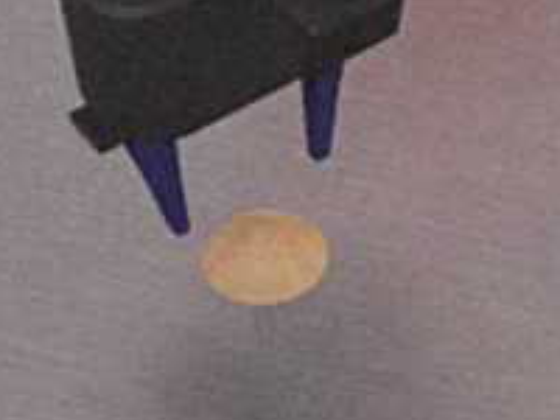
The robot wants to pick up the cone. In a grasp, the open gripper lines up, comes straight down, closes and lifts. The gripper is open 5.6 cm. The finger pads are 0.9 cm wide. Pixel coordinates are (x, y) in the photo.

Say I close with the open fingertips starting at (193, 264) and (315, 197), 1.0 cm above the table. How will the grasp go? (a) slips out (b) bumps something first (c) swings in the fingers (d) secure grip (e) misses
a
